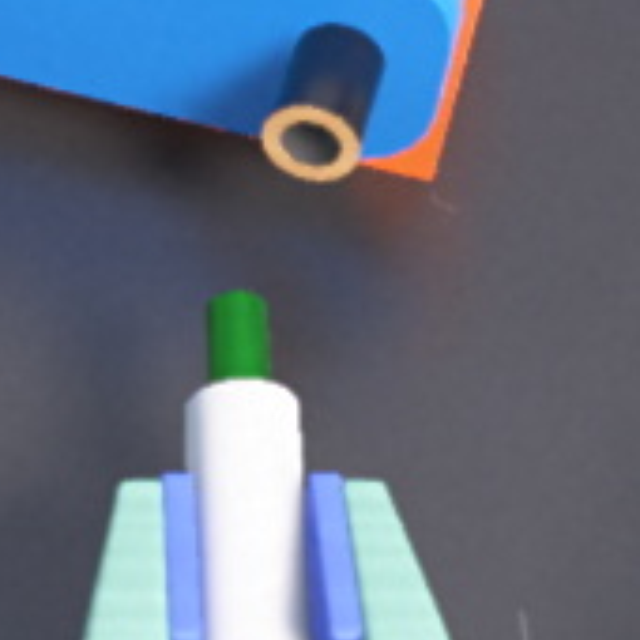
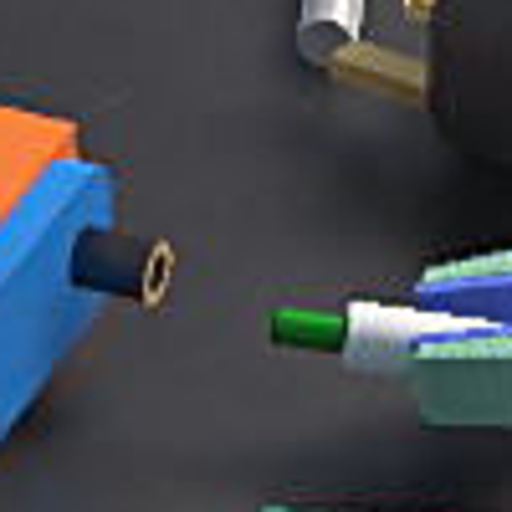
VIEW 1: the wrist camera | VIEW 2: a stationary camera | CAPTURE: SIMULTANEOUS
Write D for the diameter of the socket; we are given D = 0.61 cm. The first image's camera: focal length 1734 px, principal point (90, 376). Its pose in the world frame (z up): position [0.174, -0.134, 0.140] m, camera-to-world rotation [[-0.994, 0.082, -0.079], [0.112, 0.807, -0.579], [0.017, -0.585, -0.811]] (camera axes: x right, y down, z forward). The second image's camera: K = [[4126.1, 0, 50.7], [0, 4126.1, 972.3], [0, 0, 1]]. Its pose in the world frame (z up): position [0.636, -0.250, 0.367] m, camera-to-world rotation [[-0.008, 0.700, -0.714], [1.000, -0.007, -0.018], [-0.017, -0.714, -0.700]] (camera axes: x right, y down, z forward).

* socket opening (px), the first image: (310, 144)
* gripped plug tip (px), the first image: (235, 301)
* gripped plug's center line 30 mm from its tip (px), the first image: (250, 614)
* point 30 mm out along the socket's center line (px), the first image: (227, 389)
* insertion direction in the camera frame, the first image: [0.31, -0.77, 0.56]
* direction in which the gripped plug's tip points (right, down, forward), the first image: [0.00, -0.87, 0.50]
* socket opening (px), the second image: (157, 274)
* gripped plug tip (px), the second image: (271, 324)
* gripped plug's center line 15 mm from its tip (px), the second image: (374, 339)
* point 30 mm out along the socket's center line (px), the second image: (349, 322)
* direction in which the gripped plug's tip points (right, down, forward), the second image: [-0.99, -0.15, 0.02]
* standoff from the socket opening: 18.8 mm
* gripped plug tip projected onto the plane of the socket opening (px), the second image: (151, 294)
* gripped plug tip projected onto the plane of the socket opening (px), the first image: (286, 154)

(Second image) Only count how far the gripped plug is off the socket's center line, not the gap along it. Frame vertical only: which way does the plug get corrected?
Toward the top

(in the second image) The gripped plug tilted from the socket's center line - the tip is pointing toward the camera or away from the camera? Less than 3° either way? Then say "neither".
toward

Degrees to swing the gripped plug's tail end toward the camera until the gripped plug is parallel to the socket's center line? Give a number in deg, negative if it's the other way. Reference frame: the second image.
18

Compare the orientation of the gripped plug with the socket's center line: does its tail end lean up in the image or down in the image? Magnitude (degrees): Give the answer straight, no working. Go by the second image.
up, 6°

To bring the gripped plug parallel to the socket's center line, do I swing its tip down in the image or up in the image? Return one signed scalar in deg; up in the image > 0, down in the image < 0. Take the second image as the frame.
6
